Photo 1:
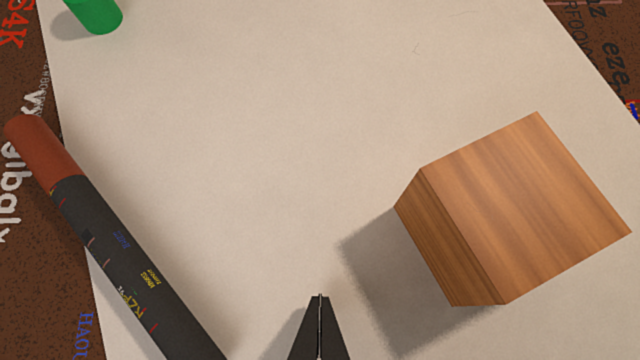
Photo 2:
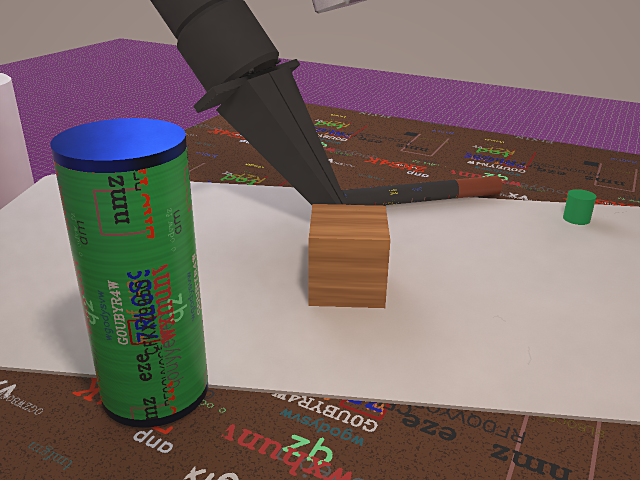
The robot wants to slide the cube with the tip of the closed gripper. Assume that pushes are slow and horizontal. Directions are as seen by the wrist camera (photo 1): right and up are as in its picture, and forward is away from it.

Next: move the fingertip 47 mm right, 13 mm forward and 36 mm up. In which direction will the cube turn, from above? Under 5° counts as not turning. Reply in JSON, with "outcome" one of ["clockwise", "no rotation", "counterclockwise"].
{"outcome": "clockwise"}

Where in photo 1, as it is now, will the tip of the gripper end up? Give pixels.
(429, 212)
